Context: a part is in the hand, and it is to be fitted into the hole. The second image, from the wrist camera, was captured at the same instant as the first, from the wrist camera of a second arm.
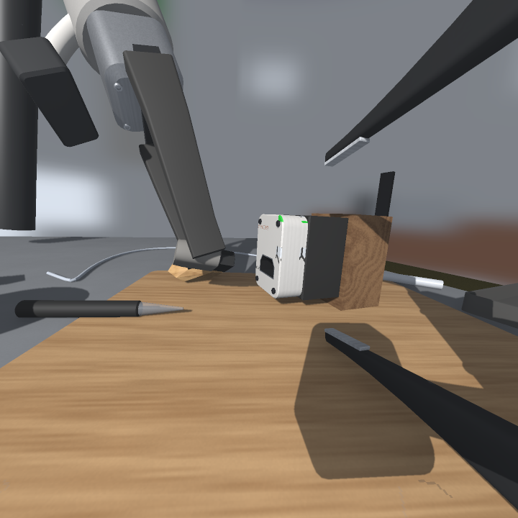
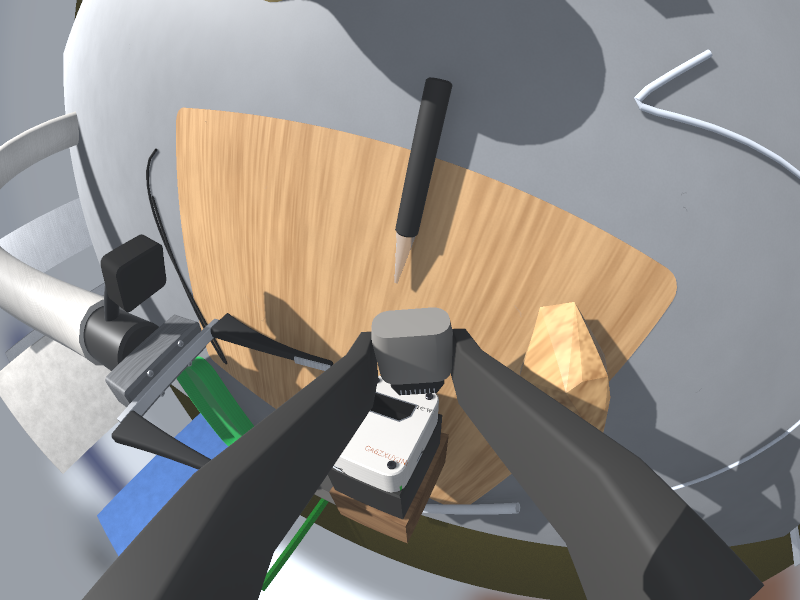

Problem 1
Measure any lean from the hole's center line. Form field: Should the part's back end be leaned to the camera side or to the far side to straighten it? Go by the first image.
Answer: The back end should be leaned 2° to the far side.
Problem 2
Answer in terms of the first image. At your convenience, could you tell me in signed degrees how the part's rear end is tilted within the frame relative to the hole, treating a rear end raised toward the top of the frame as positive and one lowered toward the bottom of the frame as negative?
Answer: +11°
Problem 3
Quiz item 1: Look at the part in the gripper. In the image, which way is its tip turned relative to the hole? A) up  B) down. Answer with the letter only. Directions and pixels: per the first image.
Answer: B
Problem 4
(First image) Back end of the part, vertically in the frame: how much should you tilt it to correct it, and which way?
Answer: 11°, down
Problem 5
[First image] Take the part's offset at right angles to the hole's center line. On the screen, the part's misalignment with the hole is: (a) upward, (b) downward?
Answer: (a) upward
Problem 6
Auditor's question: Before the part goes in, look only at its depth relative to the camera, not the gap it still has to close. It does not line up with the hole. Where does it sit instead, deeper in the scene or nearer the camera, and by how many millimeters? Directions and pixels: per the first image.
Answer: Deeper in the scene, 15.0 mm
